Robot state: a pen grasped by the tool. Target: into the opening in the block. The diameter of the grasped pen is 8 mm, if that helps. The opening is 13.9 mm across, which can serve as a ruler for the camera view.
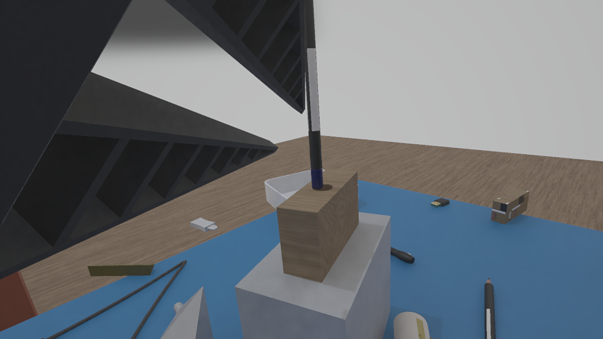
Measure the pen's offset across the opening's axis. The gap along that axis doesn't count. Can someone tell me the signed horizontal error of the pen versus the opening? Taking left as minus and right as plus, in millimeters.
-3.6 mm
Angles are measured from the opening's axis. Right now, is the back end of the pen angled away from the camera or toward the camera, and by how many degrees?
Away from the camera, 3 degrees
